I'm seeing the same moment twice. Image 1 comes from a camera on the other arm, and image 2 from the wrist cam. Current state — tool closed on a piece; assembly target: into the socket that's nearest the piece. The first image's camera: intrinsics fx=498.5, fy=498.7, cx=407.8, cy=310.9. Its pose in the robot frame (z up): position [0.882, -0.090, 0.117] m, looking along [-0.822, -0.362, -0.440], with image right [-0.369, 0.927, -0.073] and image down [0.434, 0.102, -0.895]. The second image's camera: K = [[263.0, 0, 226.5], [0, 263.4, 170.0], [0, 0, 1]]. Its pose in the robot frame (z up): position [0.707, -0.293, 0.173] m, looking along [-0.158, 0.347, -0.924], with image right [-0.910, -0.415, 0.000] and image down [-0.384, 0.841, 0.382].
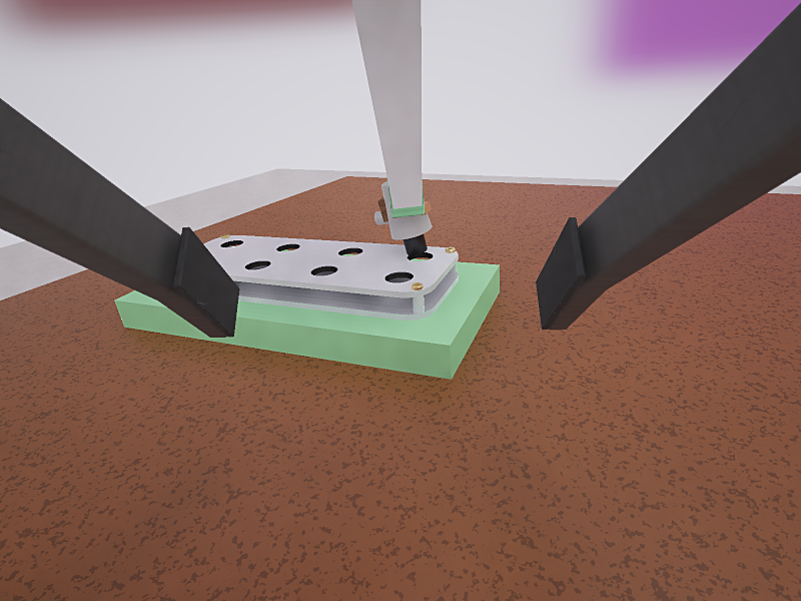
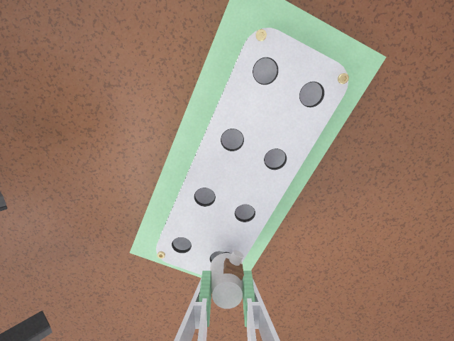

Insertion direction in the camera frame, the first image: [0.07, 0.90, 0.44]
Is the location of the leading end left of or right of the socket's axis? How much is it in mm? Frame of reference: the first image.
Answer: Left, 1.3 mm
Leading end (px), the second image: [226, 259]
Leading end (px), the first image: [417, 251]
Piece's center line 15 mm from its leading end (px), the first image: [409, 224]
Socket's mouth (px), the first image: [420, 256]
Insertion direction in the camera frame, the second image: [0.00, -0.38, 0.92]
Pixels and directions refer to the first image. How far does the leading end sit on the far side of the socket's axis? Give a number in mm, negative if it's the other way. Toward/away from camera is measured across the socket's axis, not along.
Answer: 4.8
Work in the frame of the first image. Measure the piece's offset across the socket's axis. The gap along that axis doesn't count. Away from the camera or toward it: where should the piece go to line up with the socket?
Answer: Toward it
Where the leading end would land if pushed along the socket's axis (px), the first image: [417, 253]
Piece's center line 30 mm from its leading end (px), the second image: [227, 287]
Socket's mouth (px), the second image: [219, 259]
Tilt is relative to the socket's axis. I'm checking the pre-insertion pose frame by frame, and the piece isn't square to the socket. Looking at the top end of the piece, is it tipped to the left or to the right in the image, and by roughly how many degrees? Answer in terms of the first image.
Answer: To the left, about 11.0°
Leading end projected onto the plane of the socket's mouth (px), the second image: [226, 257]
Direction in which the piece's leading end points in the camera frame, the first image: [0.26, 0.87, 0.42]
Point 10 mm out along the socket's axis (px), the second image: [218, 269]
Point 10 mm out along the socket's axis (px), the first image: [418, 237]
